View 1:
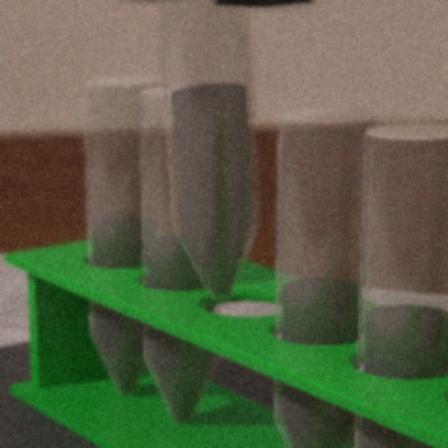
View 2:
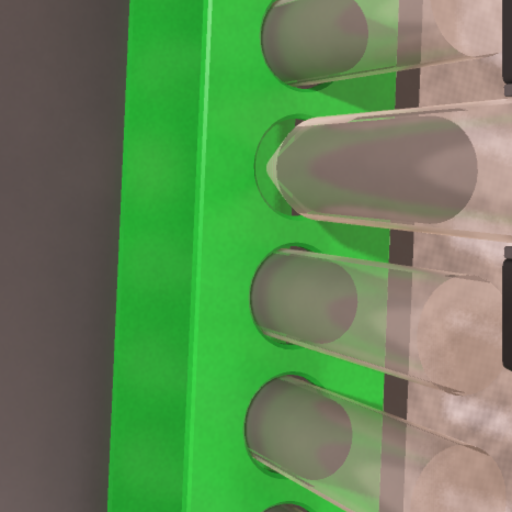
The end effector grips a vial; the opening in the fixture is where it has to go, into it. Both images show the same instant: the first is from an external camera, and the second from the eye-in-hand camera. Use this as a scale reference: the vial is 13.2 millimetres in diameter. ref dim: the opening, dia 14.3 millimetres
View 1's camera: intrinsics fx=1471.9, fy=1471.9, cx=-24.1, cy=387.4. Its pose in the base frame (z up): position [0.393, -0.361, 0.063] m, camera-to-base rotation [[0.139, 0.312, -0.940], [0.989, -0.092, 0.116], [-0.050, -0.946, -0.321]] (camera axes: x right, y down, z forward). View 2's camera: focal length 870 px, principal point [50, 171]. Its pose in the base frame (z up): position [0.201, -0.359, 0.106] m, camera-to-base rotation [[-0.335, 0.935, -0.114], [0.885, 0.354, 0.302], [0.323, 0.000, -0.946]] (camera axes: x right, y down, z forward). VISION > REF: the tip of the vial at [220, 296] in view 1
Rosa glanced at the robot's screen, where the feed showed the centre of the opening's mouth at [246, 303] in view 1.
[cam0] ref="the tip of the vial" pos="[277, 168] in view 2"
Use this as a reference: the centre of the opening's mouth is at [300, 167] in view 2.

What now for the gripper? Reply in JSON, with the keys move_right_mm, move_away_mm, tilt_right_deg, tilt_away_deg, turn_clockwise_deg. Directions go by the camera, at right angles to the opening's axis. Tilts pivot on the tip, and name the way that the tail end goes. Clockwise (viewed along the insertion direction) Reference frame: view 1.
{"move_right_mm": 4.0, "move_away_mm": 3.4, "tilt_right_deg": 3, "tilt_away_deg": 3, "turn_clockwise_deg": 0}
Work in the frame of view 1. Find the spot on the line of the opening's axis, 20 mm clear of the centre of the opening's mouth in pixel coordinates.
[247, 178]
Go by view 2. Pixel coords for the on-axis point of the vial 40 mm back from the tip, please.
[484, 170]
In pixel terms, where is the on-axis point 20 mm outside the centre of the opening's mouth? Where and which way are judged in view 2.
[397, 166]
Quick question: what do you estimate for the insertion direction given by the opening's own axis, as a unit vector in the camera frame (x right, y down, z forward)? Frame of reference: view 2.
[-0.32, 0.00, 0.95]
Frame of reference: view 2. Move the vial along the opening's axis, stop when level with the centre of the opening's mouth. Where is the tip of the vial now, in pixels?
[268, 168]
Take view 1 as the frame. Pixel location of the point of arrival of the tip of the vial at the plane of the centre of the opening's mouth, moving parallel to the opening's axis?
[220, 308]
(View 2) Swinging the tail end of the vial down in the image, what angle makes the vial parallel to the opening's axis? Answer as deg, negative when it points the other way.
0
